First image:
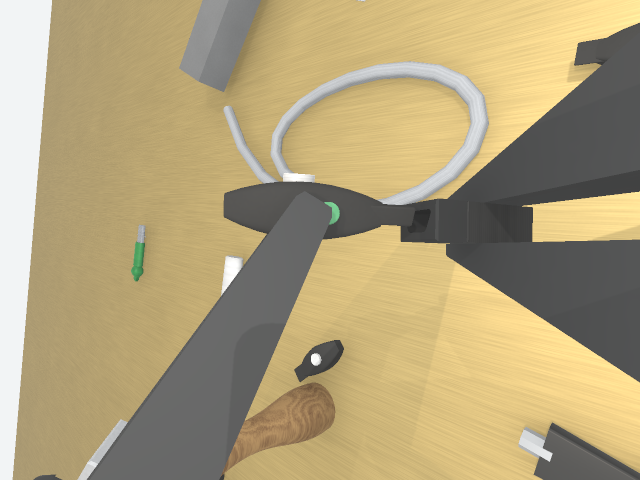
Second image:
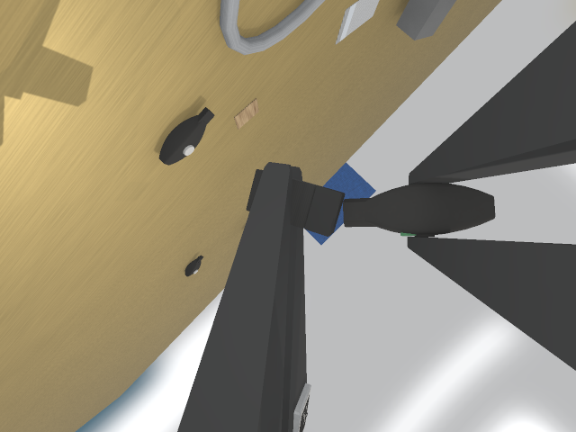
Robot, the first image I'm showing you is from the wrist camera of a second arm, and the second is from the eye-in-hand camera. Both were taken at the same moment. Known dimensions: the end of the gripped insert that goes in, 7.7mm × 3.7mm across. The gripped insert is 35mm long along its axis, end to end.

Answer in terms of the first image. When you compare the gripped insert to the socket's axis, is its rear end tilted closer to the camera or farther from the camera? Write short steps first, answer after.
If it were straight, the gripped insert would be seen about 55° from end-on
It's seen about 74° from end-on
Its rear end leans 74 - 55 = 19° farther from the camera, so its leading end points closer to the camera
Answer: Farther
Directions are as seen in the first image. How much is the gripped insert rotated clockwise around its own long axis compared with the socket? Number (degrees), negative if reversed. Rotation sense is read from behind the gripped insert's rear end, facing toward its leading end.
10
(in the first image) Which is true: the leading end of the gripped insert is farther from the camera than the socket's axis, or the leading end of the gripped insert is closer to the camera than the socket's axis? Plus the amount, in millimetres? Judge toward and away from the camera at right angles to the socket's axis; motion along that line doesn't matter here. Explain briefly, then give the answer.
The first image: leading end at (408, 215), socket at (416, 221)
The second image: leading end at (343, 212), socket at (337, 214)
Let g be the gap along the axis, d the offset away from the first image's camera, and s the offset downward in the first image
s ≈ -1.0 mm
In the first image it looks 1.6 mm out along the axis: 0.81 g + 0.59 d + 0.01 s = 1.6
In the second image it looks -1.0 mm across the axis (down is positive): -1.0 d = -1.0
Solving: g = 1.3 mm, d = 1.0 mm
Answer: Farther, 1.0 mm
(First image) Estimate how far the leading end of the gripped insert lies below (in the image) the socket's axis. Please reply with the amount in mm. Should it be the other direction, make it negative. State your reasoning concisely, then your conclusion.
Leading end at (408, 215), socket at (416, 221)
Gap along the axis ≈ 1.2 mm
Pushed straight in, it lands at (414, 216)
Its miss has a component of 5.2 px up in the image
Scale that way ≈ 5.2 px/mm
Offset = 5.2 / 5.2 = 1.0 mm
Answer: -1.0
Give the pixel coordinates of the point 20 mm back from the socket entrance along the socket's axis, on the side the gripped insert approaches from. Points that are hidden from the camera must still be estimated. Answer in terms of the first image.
(319, 215)
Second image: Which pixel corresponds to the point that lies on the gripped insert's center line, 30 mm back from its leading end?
(469, 208)
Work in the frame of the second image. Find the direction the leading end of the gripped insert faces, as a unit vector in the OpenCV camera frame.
[-0.97, 0.03, 0.25]
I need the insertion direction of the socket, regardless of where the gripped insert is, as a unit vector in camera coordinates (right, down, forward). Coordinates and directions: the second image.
[-0.92, -0.29, 0.25]
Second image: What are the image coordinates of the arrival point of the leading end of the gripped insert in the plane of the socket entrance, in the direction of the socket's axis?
(339, 211)
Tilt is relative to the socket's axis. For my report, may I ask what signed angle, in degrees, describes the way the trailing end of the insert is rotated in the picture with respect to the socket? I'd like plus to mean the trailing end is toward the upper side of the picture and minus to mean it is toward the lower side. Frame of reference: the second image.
+19°
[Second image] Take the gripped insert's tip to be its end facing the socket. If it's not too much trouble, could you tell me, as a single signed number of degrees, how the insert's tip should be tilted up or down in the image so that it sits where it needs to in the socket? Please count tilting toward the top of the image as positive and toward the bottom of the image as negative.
+19°
